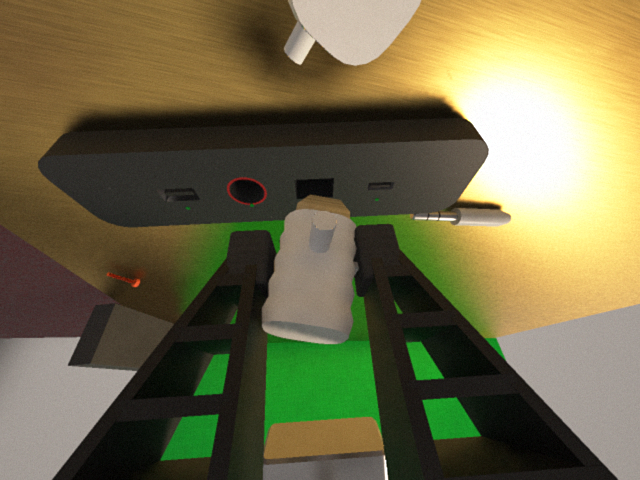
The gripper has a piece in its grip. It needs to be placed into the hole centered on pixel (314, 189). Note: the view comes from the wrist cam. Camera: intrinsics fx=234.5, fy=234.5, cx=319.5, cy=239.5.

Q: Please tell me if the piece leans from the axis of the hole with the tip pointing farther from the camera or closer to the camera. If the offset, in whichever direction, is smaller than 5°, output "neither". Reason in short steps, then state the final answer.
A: Tip at (323, 204)
30 mm back along its center line: (311, 287)
If it were straight, that would be at (331, 288)
The difference has a component of 0.9 px closer to the camera
At about 1.36 px/mm, that's 0.9 / 1.36 = 0.7 mm
Its tail end leans asin(0.7 / 30) = 1° that way, so its tip points farther from the camera
=> neither
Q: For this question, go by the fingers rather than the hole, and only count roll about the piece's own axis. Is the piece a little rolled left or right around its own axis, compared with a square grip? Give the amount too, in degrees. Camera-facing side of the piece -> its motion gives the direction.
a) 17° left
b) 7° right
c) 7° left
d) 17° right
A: b
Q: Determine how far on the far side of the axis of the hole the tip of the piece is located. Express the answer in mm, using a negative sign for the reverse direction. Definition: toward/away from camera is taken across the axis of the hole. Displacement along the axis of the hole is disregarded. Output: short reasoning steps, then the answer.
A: Tip at (323, 204), hole at (314, 189)
Gap along the axis ≈ 27.5 mm
Pushed straight in, it lands at (319, 151)
Its miss has a component of 36.4 px closer to the camera
Scale that way ≈ 1.79 px/mm
Offset = 36.4 / 1.79 = 20.3 mm
=> -20.3
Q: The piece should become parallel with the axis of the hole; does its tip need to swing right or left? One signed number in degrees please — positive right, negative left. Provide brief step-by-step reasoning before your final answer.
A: Tip at (323, 204)
30 mm back along its center line: (311, 287)
If it were straight, that would be at (331, 288)
The difference has a component of 19.8 px left
At about 3.74 px/mm, that's 19.8 / 3.74 = 5.3 mm
Its tail end leans asin(5.3 / 30) = 10° that way, so its tip points right
=> -10
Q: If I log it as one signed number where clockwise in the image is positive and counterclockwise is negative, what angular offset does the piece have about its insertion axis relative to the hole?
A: 7°
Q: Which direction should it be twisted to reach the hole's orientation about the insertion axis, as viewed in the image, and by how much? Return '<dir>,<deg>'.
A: counterclockwise,7
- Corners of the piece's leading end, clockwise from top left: (310, 194), (340, 199), (336, 212), (308, 207)
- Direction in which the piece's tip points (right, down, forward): [0.12, -0.83, 0.55]
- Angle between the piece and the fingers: 10°
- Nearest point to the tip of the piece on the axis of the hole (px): (317, 237)
